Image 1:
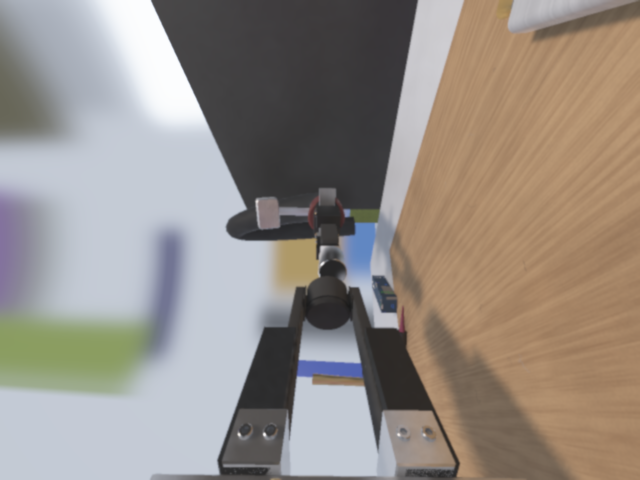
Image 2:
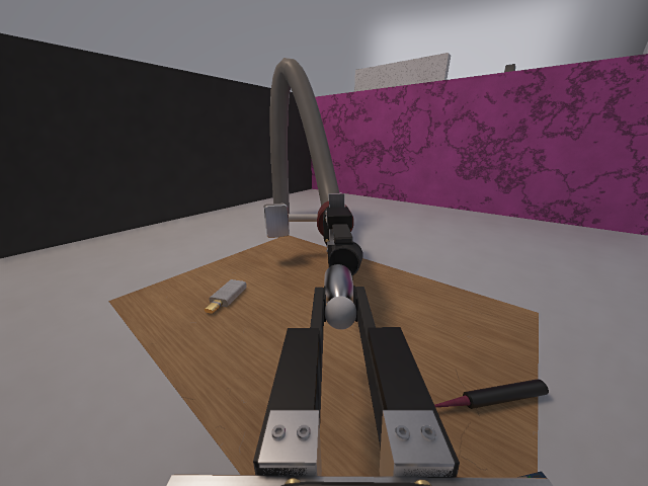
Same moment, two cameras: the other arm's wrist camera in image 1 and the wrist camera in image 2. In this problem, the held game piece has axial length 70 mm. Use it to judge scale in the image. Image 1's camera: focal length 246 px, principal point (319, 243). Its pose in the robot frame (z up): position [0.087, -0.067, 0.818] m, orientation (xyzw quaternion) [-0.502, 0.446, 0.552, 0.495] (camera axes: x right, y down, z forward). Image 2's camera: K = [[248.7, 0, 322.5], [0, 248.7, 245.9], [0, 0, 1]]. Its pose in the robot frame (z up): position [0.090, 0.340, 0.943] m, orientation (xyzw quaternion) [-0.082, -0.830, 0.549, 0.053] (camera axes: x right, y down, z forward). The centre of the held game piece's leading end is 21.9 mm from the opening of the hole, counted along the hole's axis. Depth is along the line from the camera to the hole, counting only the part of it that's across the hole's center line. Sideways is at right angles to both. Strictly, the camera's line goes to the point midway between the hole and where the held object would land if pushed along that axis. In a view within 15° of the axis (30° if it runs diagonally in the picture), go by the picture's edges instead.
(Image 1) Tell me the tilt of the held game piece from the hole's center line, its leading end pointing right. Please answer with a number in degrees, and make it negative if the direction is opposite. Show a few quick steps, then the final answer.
Leading end at (332, 272)
50 mm back along its center line: (330, 252)
If it were straight, that would be at (331, 241)
The difference has a component of 0.6 px left
At about 0.94 px/mm, that's 0.6 / 0.94 = 0.6 mm
Its tail end leans asin(0.6 / 50) = 1° that way, so its leading end points right
Answer: 1

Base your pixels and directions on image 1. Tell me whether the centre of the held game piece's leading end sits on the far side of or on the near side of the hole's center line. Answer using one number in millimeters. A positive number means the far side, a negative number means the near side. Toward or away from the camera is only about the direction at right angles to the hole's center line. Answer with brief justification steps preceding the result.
Image 1: leading end at (332, 272), hole at (327, 291)
Image 2: leading end at (337, 276), hole at (343, 262)
Let g be the gap along the axis, d the offset away from image 1's camera, and s the offset to the right in image 1
s ≈ 5.5 mm
In image 1 it looks 16.0 mm out along the axis: 0.7 g - 0.72 d + 0.01 s = 16.0
In image 2 it looks 1.2 mm across the axis (right is positive): 0.92 d + 0.38 s = 1.2
Solving: g = 21.8 mm, d = -1.0 mm
Answer: -1.0

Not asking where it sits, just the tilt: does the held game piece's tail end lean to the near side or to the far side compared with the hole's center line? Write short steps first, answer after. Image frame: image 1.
Leading end at (332, 272)
50 mm back along its center line: (330, 252)
If it were straight, that would be at (331, 241)
The difference has a component of 9.5 px to the far side
At about 0.78 px/mm, that's 9.5 / 0.78 = 12.2 mm
Its tail end leans asin(12.2 / 50) = 14° that way, so its leading end points to the near side
Answer: Far side

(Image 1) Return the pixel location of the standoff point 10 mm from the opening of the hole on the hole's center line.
(326, 282)

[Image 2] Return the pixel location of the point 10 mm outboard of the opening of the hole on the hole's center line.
(341, 266)

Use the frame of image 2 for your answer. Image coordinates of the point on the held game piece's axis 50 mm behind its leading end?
(340, 305)

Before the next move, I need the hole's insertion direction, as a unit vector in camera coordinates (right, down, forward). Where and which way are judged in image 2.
[0.27, -0.31, 0.91]

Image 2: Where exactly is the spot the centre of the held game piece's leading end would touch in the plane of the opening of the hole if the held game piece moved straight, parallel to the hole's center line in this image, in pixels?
(342, 267)

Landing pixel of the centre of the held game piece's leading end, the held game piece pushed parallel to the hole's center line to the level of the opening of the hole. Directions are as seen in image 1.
(333, 290)

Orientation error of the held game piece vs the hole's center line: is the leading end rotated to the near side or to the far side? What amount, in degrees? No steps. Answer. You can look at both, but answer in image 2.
Far side, 6°

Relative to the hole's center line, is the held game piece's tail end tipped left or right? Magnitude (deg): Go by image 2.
Right, 13°

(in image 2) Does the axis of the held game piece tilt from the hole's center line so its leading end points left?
Yes
